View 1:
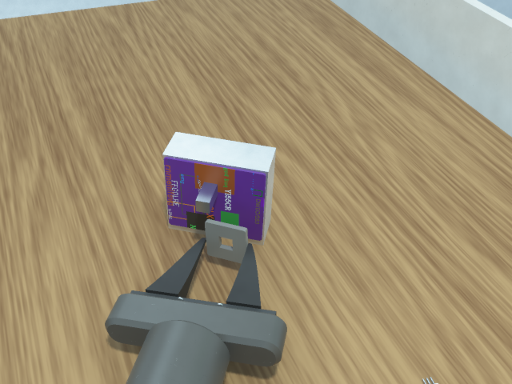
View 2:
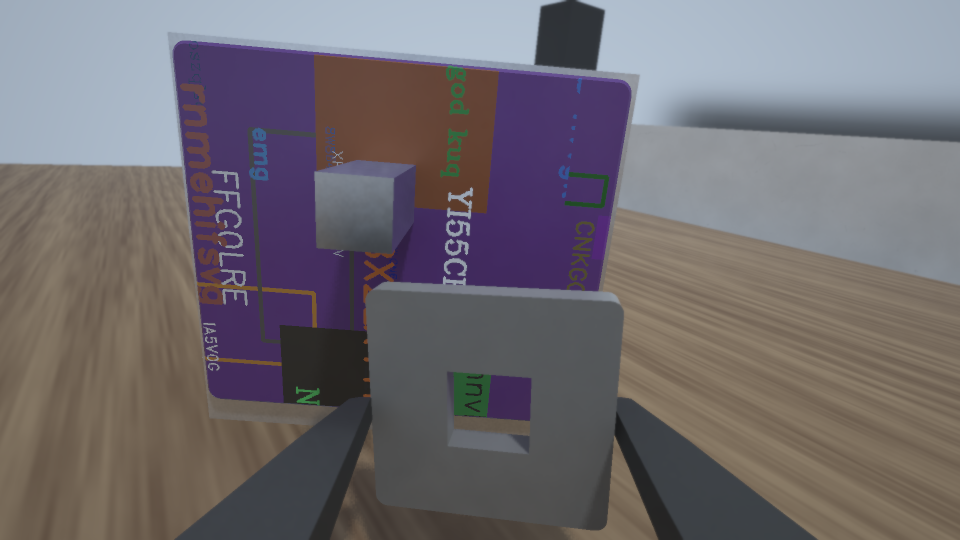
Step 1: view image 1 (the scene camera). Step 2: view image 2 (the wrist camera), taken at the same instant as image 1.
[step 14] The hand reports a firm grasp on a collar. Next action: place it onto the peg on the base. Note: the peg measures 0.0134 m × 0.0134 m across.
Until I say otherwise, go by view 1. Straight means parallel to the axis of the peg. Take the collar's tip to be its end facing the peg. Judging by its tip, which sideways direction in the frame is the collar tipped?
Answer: Right
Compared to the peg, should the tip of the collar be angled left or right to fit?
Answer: Left.
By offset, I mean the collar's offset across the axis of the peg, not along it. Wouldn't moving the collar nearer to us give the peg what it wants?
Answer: Yes
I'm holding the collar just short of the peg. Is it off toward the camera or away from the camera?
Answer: It's off away from the camera.
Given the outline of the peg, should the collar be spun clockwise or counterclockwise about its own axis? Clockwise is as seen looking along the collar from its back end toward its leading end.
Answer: clockwise
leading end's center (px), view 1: [228, 240]
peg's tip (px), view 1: [202, 207]
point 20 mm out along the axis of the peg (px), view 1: [196, 221]
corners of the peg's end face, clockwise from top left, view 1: [195, 200], [209, 202], [209, 213], [195, 211]
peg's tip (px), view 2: [354, 214]
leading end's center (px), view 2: [492, 397]
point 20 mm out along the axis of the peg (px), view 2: [314, 241]
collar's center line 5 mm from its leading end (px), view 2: [488, 412]
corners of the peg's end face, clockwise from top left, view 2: [314, 171], [393, 178], [391, 254], [316, 248]
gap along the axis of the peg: 7 mm
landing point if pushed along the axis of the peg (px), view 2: [491, 376]
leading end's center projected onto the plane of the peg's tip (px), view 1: [229, 234]
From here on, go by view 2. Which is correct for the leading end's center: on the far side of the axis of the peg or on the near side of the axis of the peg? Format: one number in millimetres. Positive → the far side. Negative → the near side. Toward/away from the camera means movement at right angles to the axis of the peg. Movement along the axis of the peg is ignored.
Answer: +23
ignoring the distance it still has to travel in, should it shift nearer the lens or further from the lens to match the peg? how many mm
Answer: nearer the lens, 23 mm
